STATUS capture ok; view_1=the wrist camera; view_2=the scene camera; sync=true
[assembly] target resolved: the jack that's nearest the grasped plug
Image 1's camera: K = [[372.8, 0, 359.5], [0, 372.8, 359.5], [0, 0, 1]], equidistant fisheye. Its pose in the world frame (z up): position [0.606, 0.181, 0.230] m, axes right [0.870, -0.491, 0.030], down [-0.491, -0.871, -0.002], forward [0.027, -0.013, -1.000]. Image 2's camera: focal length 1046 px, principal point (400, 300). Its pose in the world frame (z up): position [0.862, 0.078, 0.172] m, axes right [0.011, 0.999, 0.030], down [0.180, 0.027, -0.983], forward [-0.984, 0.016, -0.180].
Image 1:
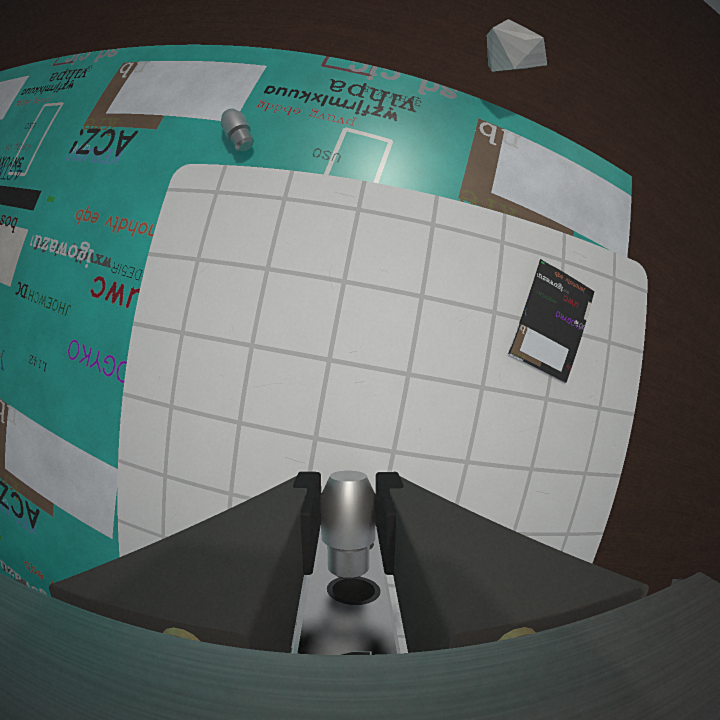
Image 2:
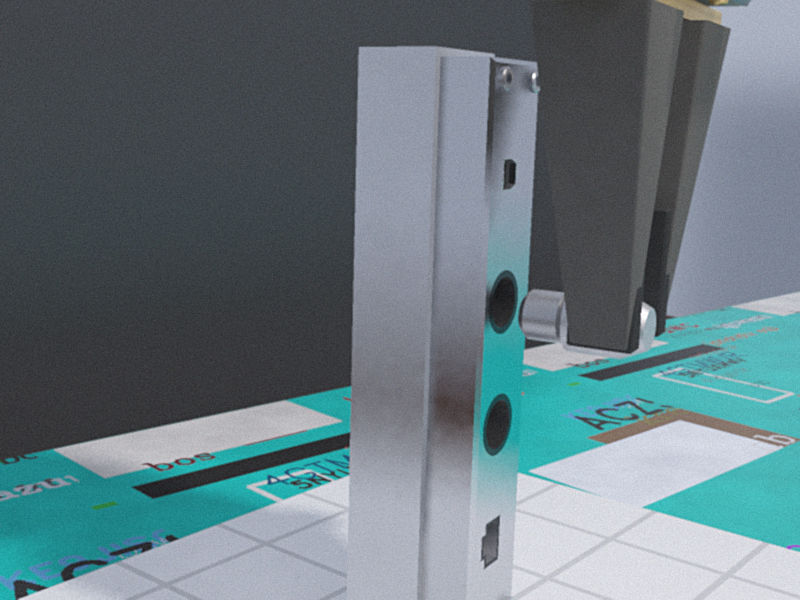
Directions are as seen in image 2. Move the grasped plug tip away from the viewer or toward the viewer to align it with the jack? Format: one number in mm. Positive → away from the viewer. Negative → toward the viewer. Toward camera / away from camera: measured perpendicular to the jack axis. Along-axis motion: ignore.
-2.6
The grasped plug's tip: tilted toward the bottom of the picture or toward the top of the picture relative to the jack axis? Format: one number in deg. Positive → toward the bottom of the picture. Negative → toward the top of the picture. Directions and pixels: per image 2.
0
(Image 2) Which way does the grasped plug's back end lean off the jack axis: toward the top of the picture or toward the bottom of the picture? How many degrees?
0 degrees
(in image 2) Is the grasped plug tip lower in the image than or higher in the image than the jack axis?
Lower
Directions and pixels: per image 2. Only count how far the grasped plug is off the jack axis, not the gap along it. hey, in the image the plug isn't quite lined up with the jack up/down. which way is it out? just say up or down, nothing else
down
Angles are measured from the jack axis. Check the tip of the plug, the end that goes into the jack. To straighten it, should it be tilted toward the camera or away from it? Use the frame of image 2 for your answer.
Away from it
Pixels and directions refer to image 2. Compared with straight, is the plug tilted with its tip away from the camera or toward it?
It's tilted with its tip toward the camera.
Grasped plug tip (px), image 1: (348, 571)
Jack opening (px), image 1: (353, 589)
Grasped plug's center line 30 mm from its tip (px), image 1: (348, 493)
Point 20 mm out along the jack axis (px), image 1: (357, 541)
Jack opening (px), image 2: (503, 302)
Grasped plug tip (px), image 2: (524, 313)
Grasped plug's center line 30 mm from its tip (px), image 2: (627, 326)
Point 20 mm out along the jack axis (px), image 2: (568, 310)
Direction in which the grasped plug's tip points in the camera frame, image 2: [-0.87, -0.12, 0.47]
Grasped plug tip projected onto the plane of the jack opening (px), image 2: (506, 310)
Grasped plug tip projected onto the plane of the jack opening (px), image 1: (347, 585)
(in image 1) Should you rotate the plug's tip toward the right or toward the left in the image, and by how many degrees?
Toward the left, 3°
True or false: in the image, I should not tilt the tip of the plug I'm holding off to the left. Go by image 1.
False
